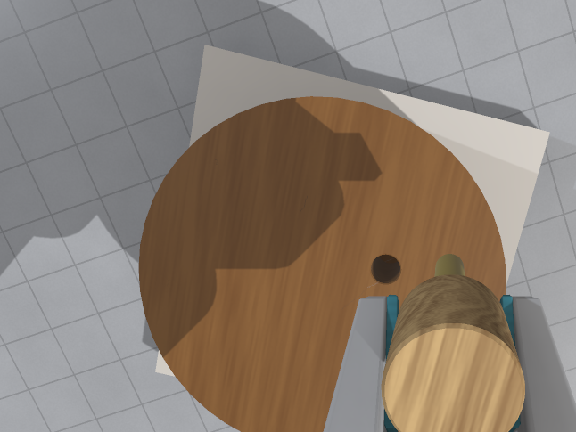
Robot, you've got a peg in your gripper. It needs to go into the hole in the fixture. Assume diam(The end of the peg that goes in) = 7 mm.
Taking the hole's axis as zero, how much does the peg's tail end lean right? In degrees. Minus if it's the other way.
-2
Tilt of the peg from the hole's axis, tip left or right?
right
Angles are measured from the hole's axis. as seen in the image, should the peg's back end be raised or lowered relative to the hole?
it should be raised.
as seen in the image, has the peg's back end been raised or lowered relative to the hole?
it's been lowered.
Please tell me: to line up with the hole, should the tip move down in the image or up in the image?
down
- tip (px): (449, 267)
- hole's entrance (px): (385, 269)
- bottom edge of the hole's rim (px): (385, 283)
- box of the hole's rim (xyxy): [370, 254, 400, 283]
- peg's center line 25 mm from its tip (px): (450, 296)
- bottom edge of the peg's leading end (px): (449, 281)
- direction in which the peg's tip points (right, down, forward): [0.04, -0.25, 0.97]
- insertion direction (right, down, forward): [0.00, -0.22, 0.97]
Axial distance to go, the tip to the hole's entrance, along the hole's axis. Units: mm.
Hard to tell from nearly end-on: probably 32 to 51 mm. A look from the side would settle it.
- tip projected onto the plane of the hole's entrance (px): (443, 241)
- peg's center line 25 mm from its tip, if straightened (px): (455, 292)
